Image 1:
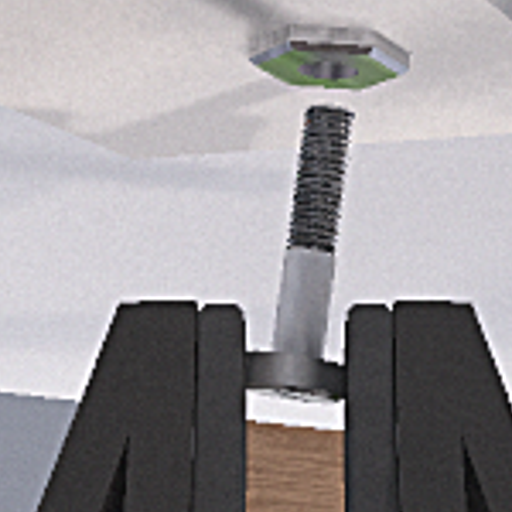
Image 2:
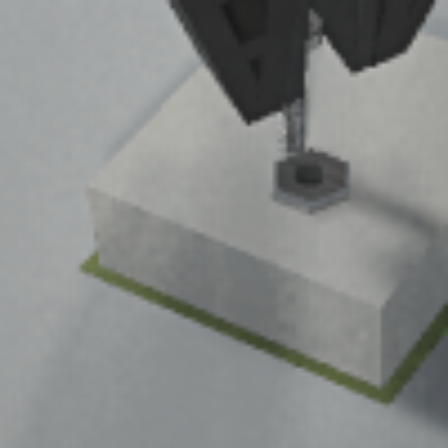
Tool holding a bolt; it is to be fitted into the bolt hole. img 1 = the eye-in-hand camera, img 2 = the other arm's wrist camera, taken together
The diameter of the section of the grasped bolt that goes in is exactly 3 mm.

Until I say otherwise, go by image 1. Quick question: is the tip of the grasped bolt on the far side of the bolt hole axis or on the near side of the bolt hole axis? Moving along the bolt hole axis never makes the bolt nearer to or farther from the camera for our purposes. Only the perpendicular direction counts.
far side
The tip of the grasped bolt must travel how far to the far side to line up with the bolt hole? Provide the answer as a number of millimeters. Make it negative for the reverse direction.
-3.3
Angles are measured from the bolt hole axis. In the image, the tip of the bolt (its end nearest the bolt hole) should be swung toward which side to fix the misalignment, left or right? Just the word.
left
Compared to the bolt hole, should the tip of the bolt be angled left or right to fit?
Left.
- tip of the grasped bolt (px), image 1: [330, 110]
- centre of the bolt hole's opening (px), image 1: [327, 70]
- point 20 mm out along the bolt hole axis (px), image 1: [306, 439]
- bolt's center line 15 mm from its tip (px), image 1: [294, 374]
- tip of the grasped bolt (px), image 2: [291, 147]
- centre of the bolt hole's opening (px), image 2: [310, 174]
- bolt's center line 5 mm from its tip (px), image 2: [292, 110]
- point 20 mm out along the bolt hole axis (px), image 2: [302, 23]
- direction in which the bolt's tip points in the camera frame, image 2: [-0.01, 0.72, 0.69]
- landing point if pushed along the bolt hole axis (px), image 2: [291, 157]
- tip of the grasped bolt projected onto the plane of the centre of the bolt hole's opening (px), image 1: [331, 87]
